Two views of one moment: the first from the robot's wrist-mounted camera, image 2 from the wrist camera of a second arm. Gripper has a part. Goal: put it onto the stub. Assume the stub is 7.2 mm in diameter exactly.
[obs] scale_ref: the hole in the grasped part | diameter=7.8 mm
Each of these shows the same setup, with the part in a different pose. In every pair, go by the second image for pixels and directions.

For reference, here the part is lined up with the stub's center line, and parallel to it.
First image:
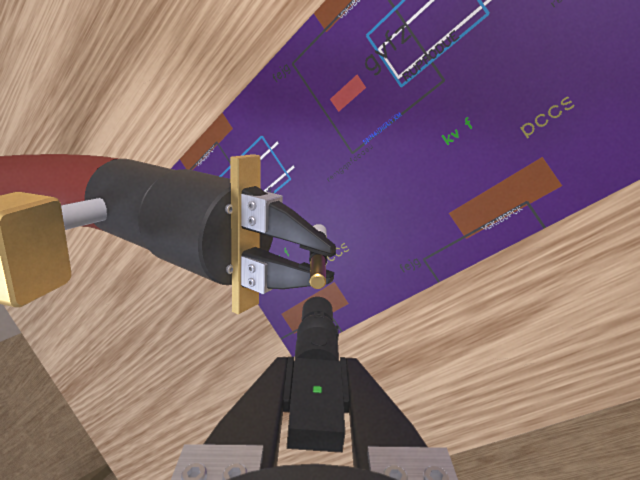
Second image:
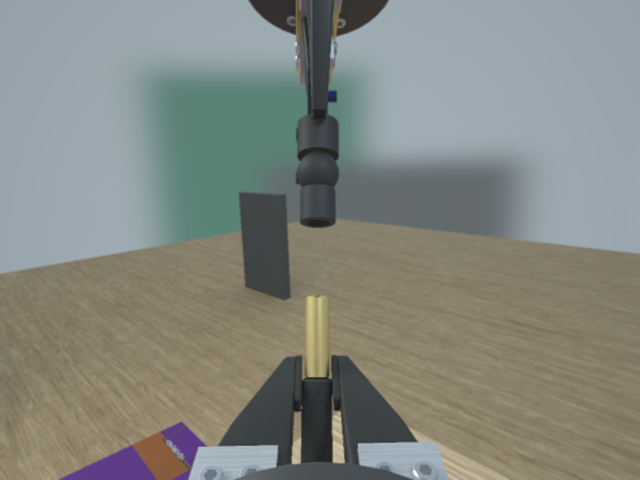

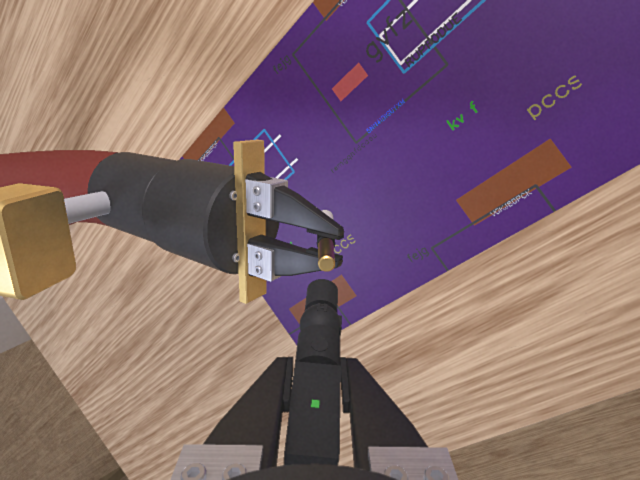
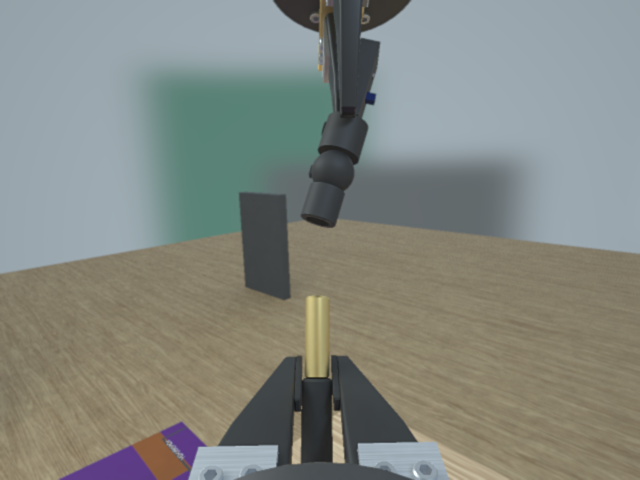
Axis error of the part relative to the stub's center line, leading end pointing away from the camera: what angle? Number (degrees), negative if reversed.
+2.5
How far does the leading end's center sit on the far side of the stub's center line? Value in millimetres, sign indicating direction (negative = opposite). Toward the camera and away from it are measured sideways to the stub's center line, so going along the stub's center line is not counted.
-1.8
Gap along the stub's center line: 23.1 mm

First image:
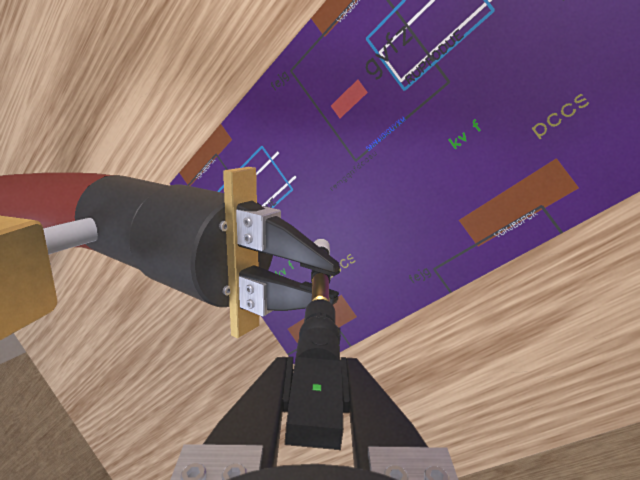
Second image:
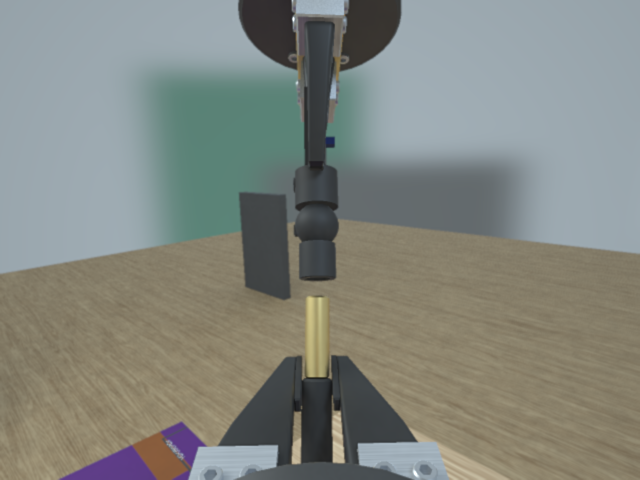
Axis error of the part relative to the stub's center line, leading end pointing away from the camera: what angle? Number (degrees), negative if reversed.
+1.1
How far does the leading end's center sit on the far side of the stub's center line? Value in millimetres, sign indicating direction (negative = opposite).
0.0
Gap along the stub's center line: 5.4 mm
